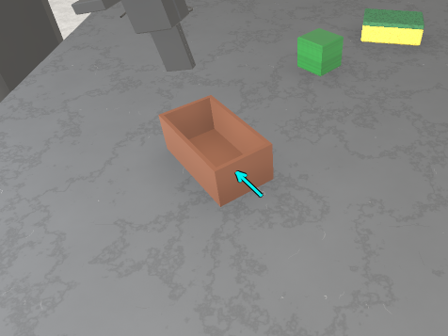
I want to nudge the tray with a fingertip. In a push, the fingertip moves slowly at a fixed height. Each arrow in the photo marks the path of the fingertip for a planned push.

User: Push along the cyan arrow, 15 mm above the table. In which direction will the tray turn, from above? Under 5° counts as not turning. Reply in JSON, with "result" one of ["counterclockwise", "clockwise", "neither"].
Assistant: {"result": "neither"}
